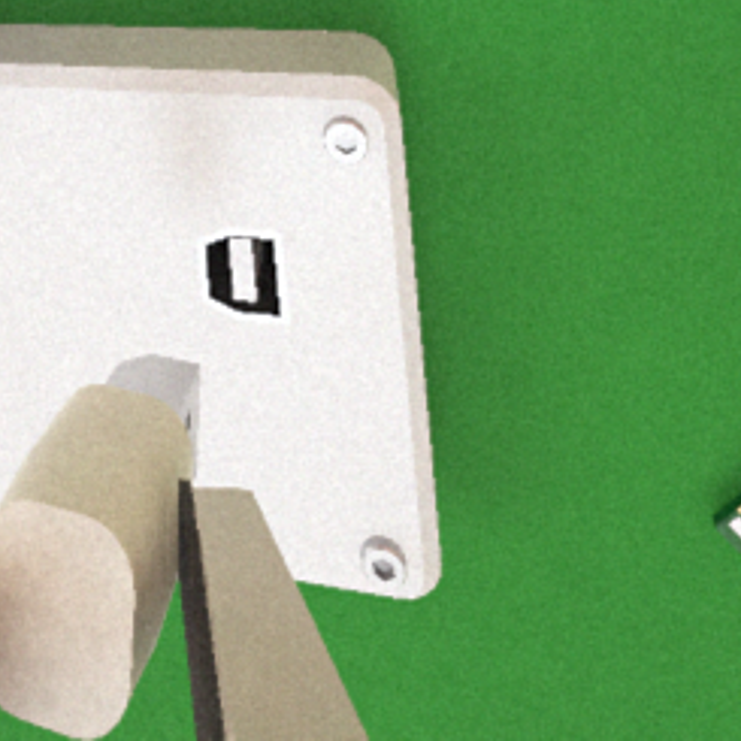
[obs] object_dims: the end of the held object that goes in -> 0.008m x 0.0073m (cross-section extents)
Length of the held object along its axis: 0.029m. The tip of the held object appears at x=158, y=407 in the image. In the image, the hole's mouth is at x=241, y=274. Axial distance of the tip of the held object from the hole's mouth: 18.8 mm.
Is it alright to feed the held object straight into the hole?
No. Swing the held object's tail end 5.6° right and 17.1° away from the camera, pivoting on its tip. Turn it 4.7° counterclockwise, as seen from its tail end. Shift the held object 0.0052 m right and 0.0015 m towards the camera. Then push it straight in.
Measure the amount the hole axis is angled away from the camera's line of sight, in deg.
33.9°
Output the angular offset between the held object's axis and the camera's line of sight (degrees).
24.1°
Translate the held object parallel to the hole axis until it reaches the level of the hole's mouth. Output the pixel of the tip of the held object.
x=190, y=269
